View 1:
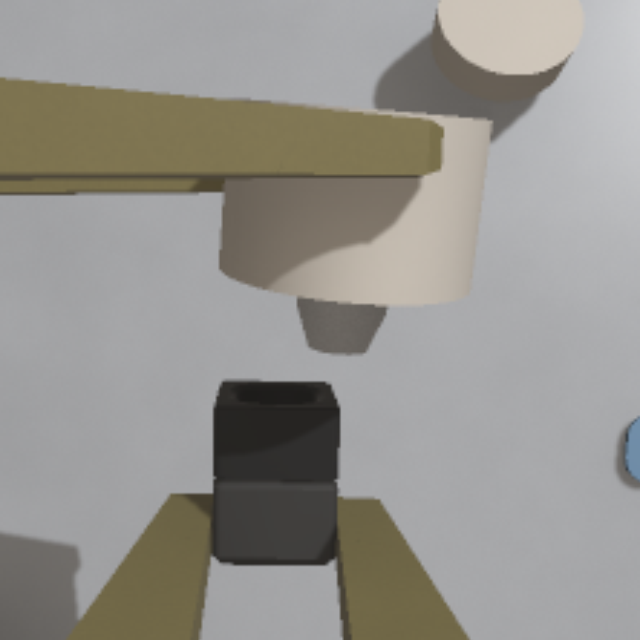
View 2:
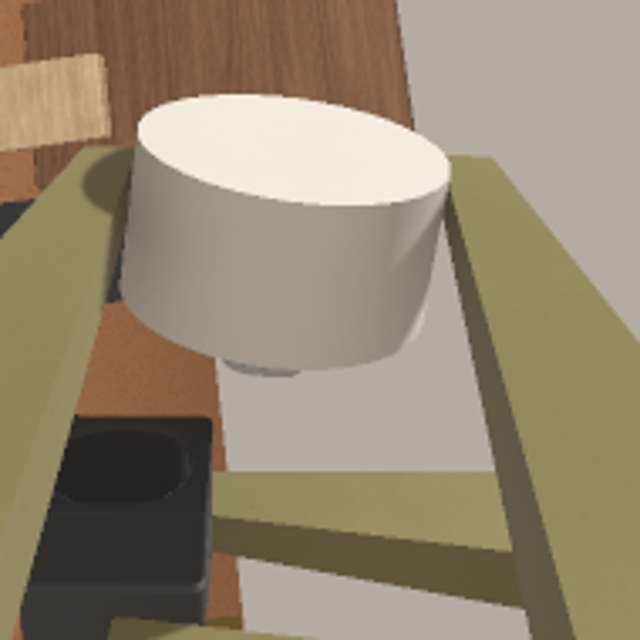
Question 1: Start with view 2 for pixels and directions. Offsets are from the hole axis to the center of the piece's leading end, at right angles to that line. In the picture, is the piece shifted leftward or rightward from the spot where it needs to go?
It's shifted rightward.
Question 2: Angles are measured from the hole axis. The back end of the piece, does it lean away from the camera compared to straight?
Yes
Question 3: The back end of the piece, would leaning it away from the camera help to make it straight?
No
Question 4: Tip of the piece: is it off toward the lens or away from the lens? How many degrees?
Toward the lens, 3°
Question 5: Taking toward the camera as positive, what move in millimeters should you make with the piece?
6.3 mm
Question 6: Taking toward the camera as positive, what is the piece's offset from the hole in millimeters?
-6.3 mm
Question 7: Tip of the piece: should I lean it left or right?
Right.
